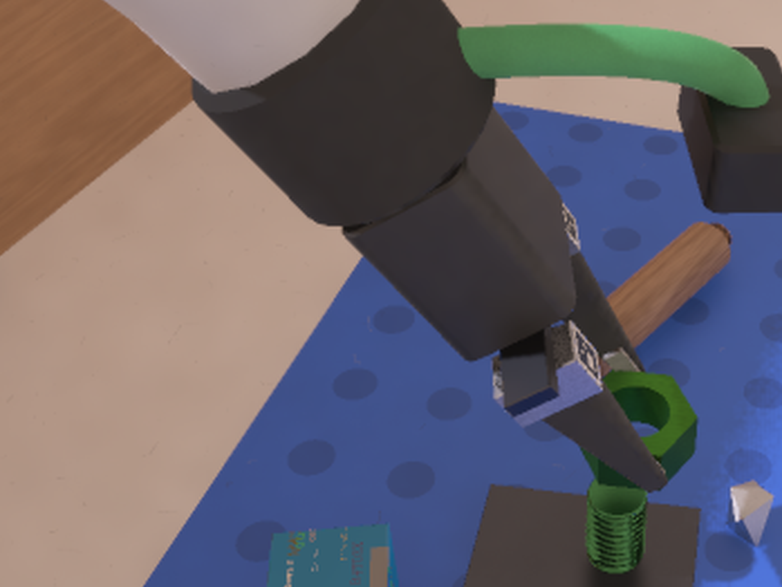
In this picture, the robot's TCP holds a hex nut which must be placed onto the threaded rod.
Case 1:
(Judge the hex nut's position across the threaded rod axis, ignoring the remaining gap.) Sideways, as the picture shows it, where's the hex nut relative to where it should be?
Too far right

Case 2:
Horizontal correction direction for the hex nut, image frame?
left
